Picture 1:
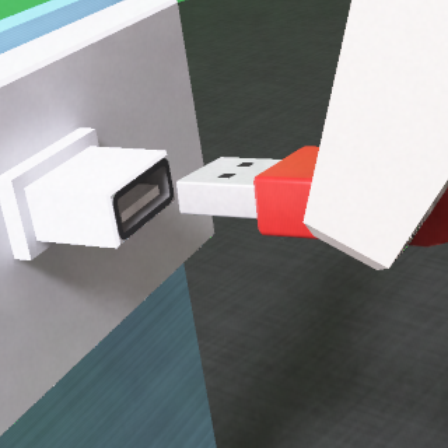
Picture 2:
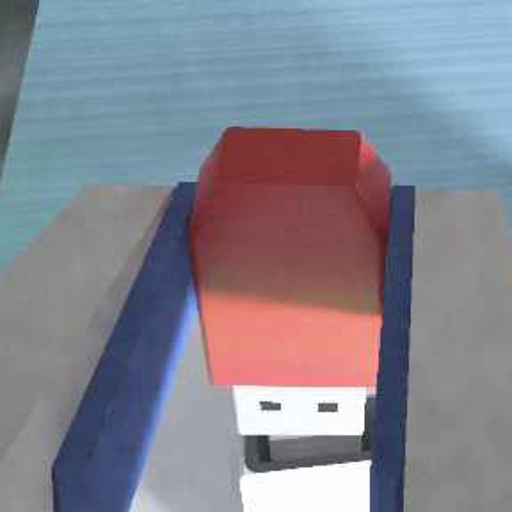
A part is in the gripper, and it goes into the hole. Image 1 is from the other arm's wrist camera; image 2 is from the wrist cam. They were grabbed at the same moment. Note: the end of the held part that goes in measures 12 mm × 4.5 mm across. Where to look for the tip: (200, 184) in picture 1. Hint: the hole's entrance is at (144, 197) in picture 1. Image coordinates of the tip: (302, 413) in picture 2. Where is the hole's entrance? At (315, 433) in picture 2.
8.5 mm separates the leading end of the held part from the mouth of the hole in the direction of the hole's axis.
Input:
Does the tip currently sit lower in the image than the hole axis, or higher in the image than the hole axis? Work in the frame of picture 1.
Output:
higher
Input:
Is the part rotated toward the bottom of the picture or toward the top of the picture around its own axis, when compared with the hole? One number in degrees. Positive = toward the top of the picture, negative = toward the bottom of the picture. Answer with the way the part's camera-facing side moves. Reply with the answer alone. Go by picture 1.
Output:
7
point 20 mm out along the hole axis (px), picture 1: (277, 207)
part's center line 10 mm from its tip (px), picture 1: (267, 187)
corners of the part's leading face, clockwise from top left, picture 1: (174, 181), (220, 156), (224, 187), (179, 214)
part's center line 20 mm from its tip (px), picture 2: (297, 301)
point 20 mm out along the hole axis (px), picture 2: (308, 327)
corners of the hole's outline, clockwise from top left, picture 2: (255, 417), (373, 405), (376, 450), (254, 463)
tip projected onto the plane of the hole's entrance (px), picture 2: (306, 455)
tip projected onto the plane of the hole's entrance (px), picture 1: (145, 180)
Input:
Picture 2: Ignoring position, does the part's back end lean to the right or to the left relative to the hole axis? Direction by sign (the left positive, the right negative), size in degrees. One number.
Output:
-1
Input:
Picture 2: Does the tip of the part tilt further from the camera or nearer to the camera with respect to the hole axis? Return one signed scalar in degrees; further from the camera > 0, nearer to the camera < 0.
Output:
1
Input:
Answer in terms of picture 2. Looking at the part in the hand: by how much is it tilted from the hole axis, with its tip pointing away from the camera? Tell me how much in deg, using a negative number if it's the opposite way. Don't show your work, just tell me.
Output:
1
